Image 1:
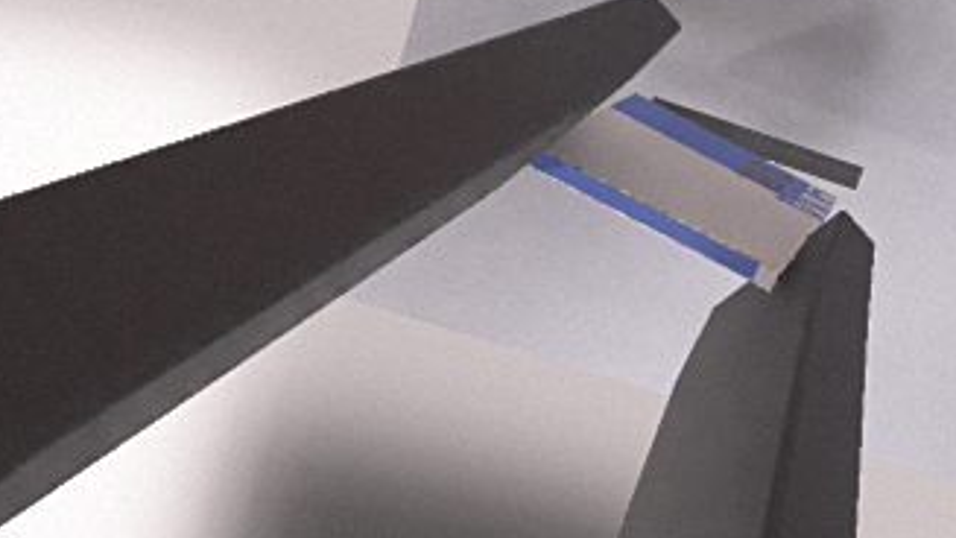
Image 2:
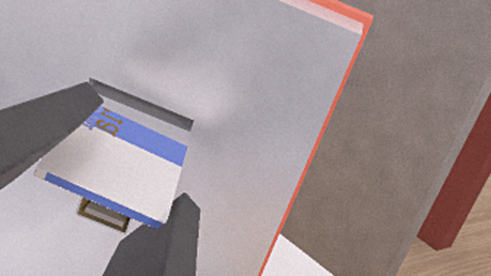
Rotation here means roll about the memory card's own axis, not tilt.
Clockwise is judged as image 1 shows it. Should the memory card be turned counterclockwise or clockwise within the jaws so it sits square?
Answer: clockwise
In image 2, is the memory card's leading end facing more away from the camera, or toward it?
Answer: away
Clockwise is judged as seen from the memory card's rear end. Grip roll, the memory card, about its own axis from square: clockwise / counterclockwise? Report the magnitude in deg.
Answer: 23° counterclockwise
